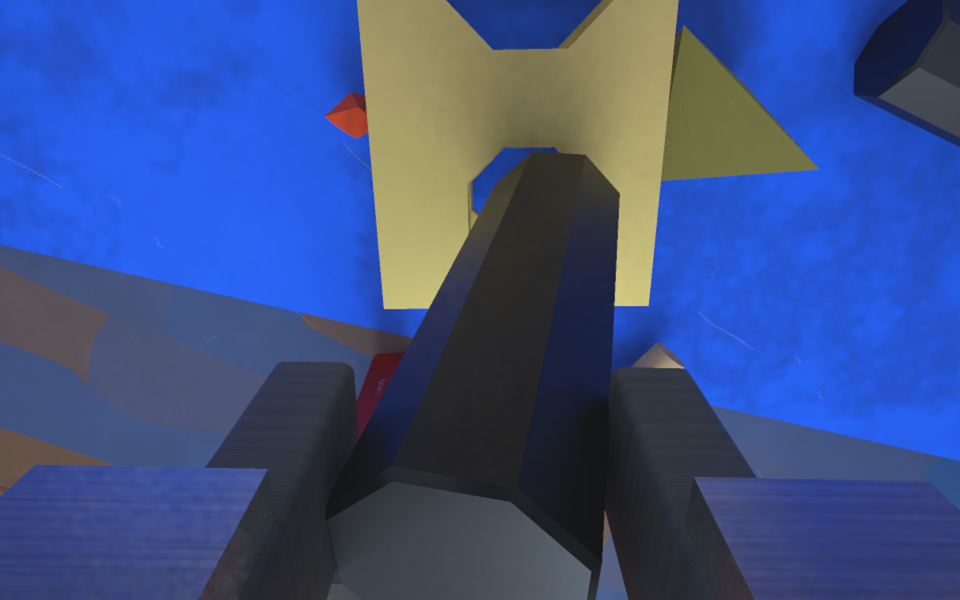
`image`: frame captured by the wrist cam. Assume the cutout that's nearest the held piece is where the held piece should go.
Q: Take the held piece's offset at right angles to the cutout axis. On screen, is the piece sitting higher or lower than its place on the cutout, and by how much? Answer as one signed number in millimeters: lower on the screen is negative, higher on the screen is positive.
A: +1.9 mm
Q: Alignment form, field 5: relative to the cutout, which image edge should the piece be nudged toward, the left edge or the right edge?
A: Left edge
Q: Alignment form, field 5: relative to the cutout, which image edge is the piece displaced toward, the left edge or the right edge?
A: Right edge
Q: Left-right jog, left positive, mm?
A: 6.7 mm
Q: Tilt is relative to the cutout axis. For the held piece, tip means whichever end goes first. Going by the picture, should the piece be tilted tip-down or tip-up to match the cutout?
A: tip-down
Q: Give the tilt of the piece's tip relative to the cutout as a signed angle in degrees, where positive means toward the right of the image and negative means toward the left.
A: +12°
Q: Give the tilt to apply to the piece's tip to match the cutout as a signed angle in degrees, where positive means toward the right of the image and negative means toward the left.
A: -12°
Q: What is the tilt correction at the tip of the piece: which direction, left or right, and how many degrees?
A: Left, 12°
